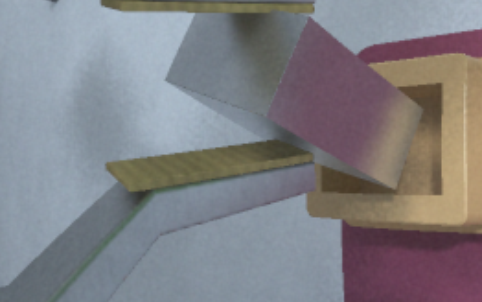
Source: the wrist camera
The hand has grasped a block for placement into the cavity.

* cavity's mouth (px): (376, 141)
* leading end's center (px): (353, 133)
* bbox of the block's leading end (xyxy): [290, 83, 423, 189]
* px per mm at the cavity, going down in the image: 4.9
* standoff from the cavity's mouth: 6 mm
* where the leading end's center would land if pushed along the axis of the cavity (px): (373, 136)
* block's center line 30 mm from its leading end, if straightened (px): (231, 111)
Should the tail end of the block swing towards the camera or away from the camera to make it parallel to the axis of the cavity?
away
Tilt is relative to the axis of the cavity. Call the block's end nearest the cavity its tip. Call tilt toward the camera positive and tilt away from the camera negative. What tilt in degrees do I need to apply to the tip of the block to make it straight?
+6.4°
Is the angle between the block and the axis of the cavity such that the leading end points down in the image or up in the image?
down
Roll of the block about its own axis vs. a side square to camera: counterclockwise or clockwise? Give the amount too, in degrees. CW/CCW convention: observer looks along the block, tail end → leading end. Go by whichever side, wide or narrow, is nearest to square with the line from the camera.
counterclockwise, 11.8 degrees
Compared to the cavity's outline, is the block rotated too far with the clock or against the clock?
with
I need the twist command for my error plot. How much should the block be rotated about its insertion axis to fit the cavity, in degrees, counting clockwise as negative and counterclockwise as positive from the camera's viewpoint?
12.4°
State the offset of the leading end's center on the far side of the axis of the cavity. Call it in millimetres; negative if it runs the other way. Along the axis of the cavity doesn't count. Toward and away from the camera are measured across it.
+1
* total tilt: 16.2 degrees
